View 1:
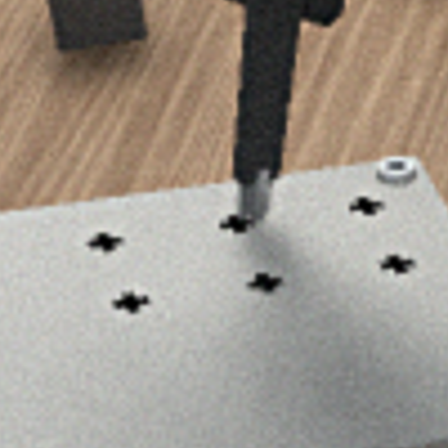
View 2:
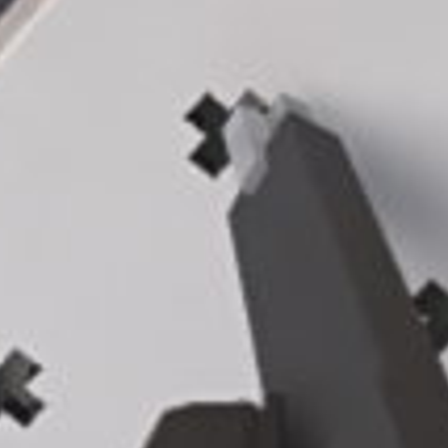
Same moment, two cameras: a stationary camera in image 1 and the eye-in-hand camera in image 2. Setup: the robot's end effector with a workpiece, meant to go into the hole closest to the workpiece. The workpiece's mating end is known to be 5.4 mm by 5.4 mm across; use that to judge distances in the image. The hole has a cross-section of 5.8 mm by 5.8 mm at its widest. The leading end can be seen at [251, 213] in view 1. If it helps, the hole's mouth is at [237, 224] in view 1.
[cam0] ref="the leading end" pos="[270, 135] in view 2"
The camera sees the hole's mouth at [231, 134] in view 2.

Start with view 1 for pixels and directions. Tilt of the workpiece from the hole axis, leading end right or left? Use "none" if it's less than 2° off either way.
Left

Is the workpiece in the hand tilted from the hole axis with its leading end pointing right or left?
Left

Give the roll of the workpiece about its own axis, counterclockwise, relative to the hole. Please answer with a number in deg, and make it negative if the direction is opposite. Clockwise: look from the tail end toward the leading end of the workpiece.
11.5

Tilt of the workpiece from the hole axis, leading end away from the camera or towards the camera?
Away

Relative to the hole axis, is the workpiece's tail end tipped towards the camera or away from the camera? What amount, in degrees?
2.1° towards

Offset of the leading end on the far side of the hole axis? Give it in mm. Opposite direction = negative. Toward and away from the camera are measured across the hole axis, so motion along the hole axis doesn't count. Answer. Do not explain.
-1

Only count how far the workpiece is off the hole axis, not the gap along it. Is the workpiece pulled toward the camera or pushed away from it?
pulled
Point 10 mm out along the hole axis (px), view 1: [237, 172]
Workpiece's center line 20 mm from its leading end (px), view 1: [262, 111]
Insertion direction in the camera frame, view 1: [-0.04, 0.84, 0.54]
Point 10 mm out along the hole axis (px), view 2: [231, 195]
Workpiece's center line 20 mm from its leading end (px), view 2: [309, 260]
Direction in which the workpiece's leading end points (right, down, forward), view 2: [-0.12, -0.43, 0.90]
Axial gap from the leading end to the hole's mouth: 2 mm
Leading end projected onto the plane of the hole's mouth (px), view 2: [270, 121]
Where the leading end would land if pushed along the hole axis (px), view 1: [251, 226]

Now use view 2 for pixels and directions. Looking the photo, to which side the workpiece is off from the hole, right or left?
Right
